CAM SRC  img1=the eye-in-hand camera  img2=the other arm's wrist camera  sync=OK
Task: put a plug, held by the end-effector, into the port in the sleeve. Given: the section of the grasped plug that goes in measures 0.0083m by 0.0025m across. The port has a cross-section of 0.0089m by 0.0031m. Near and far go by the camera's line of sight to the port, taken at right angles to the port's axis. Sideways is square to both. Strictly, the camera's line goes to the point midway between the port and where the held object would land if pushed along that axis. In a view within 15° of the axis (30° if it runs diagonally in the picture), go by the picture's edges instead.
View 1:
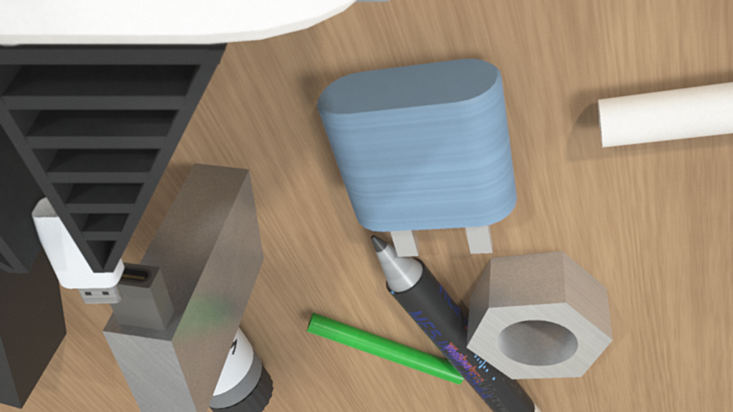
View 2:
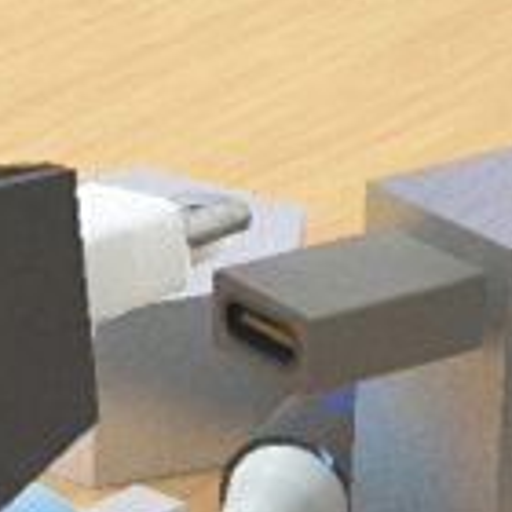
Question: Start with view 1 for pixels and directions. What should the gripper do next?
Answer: Swing the plug's tail end 5° closer to the camera, pivoting on its leading end. Turn it 10° clockwise, as seen from its tail end. Shift the plug 7.0 mm right and 8.0 mm farther from the camera. Then slide it straight in.
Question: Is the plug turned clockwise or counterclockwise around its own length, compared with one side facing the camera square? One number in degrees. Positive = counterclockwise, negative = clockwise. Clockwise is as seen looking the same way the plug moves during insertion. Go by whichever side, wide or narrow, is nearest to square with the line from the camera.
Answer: -32
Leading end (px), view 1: (103, 299)
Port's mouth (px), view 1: (129, 274)
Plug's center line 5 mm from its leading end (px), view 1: (96, 283)
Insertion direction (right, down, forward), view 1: [0.00, 0.72, 0.70]
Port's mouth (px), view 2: (259, 332)
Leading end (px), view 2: (218, 207)
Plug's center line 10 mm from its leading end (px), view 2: (106, 247)
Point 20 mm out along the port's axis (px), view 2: (31, 392)
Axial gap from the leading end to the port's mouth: 4.1 mm
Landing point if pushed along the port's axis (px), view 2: (264, 196)
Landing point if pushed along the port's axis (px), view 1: (108, 311)
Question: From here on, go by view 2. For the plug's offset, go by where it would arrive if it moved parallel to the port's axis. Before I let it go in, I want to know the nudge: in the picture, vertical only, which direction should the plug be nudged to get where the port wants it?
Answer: Down
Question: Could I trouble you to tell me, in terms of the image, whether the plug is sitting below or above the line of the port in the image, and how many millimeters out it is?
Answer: Above, 9.5 mm
